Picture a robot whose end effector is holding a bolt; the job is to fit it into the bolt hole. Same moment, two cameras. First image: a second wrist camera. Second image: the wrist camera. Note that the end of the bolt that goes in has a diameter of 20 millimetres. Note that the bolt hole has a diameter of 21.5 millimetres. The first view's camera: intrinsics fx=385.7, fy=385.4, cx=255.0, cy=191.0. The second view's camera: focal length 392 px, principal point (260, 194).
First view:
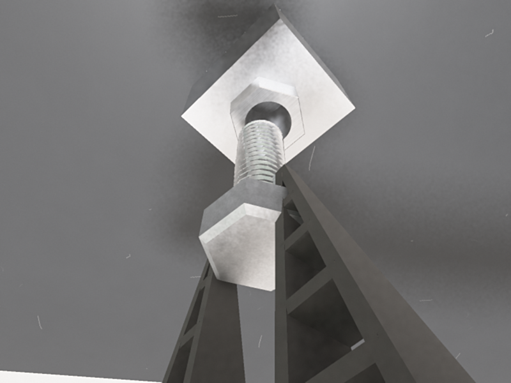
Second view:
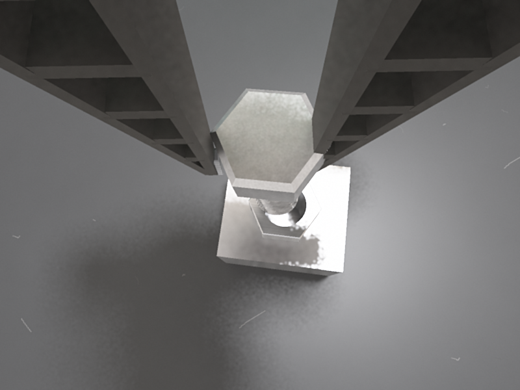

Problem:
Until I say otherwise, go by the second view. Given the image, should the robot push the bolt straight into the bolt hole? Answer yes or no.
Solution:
No. Tilt the bolt's rear end 3° right, pivoting on its tip. Move the bolt 3.9 mm right and 1.6 mm down in the image. Then guide it straight in.
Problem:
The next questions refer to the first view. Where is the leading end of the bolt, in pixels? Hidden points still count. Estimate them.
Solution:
(260, 139)
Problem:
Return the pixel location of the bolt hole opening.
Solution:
(268, 123)
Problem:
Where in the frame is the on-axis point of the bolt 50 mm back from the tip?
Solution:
(259, 212)
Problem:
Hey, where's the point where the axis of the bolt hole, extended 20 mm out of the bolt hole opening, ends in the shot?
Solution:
(270, 143)
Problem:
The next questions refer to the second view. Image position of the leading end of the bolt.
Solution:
(277, 195)
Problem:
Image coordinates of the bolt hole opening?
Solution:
(284, 204)
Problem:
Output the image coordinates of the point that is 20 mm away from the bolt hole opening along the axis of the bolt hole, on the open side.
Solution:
(286, 194)
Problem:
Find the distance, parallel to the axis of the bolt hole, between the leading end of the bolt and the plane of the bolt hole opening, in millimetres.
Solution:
12.1 mm
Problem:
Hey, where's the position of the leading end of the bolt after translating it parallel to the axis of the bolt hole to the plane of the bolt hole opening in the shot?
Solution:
(276, 201)
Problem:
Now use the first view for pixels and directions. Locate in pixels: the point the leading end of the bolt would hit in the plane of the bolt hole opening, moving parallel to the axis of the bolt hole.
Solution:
(260, 128)
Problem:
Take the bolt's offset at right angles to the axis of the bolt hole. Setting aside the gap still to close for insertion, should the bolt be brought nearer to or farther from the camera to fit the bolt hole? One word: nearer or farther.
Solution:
nearer
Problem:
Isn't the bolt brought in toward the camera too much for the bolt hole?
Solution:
No
